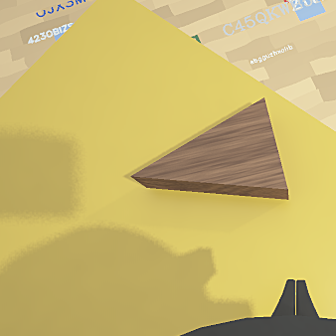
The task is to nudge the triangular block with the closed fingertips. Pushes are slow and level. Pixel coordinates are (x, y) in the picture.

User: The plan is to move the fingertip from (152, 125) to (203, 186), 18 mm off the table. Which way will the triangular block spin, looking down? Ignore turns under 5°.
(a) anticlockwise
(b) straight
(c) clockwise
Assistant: a
